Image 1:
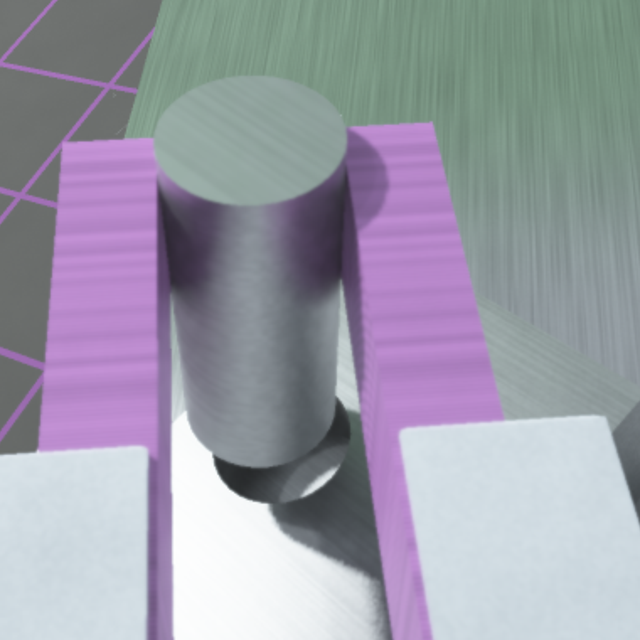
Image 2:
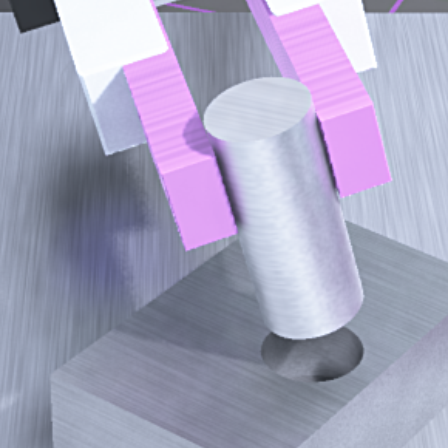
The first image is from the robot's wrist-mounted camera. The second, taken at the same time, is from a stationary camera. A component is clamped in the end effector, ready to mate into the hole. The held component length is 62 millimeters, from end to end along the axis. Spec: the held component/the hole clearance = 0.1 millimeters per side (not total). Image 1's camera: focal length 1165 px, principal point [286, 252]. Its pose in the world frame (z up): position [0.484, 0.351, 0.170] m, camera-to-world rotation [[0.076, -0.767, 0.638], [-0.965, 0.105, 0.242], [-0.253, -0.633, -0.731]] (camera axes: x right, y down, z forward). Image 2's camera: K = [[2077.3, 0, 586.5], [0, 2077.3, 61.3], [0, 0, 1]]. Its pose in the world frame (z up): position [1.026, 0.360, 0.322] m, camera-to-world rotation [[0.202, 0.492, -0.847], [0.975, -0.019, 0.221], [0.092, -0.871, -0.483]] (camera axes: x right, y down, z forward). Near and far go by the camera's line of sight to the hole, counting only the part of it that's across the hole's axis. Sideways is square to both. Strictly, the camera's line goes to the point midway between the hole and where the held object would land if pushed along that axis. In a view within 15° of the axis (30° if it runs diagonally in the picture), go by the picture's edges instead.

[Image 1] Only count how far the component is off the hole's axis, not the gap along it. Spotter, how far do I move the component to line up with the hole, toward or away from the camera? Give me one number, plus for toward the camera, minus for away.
-1.0 mm

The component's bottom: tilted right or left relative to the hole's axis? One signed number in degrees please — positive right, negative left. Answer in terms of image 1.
-14

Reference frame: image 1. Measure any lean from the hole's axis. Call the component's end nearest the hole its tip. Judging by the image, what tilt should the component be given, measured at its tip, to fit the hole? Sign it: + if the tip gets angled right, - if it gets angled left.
14°

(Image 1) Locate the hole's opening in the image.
[280, 438]

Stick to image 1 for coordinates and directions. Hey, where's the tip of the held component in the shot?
[260, 402]

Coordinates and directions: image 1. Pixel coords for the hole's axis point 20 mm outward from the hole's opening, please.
[250, 378]

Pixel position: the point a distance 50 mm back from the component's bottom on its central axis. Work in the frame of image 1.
[252, 199]

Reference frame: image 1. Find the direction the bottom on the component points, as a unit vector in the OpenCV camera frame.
[0.01, 0.68, 0.74]

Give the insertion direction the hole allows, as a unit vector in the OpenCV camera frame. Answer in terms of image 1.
[0.25, 0.63, 0.73]

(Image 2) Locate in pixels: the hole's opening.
[312, 350]

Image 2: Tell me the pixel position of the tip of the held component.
[312, 303]

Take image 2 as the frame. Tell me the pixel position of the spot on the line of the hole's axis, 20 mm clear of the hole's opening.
[314, 286]

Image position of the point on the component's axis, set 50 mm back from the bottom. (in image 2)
[268, 148]

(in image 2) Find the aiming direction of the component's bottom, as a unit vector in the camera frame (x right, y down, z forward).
[0.14, 0.82, 0.56]

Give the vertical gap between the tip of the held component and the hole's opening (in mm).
13.9 mm

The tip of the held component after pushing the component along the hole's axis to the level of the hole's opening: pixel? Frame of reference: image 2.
[311, 347]

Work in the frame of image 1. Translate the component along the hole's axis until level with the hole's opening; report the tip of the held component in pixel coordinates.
[280, 443]

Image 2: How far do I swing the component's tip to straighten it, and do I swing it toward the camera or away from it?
4°, toward the camera

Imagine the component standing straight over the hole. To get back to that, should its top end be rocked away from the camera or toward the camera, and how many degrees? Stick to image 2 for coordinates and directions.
Away from the camera, 4 degrees.
